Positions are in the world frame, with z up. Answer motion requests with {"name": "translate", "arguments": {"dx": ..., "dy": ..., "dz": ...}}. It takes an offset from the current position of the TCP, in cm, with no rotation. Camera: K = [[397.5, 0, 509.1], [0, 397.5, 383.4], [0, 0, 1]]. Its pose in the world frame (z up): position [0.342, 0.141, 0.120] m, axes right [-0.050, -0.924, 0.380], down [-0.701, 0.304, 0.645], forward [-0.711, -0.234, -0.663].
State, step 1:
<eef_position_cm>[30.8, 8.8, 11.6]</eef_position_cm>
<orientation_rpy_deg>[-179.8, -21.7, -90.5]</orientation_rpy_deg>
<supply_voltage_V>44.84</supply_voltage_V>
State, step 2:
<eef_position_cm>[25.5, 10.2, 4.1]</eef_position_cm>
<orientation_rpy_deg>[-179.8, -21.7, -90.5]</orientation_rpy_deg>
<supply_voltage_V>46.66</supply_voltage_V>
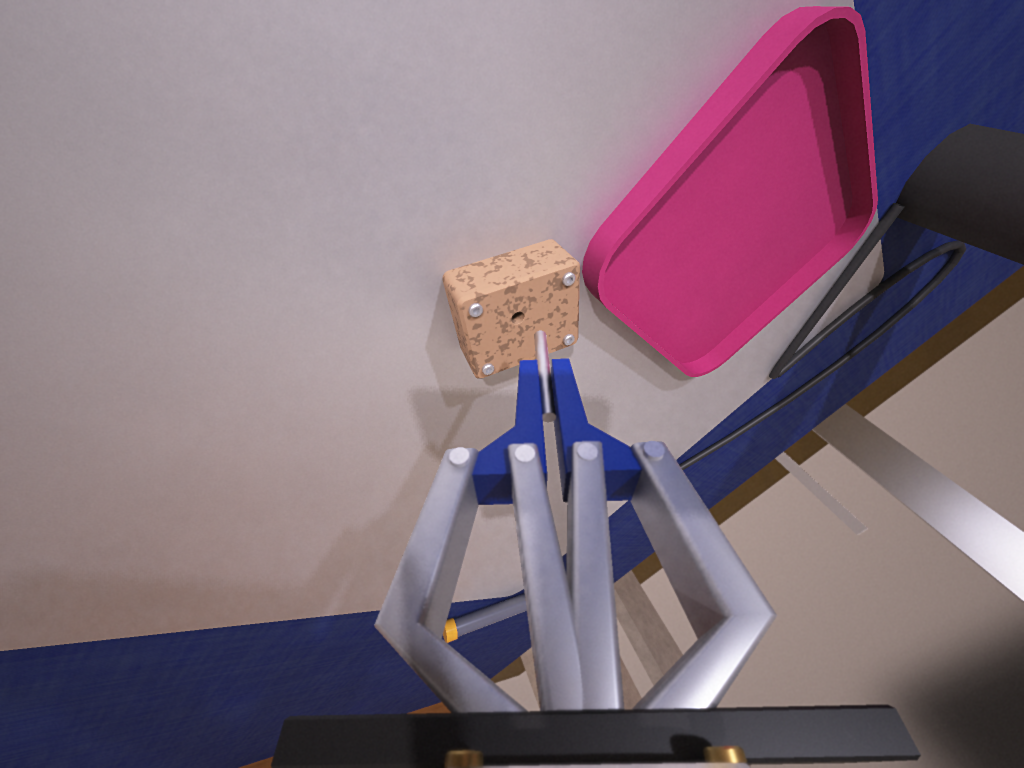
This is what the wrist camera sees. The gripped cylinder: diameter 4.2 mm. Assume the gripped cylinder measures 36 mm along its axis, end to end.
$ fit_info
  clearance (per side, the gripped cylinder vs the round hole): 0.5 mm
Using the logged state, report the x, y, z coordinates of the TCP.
[25.5, 10.2, 4.1]

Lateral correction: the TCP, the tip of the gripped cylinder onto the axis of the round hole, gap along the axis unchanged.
{"name": "translate", "arguments": {"dx": -0.1, "dy": 0.2, "dz": 0.0}}
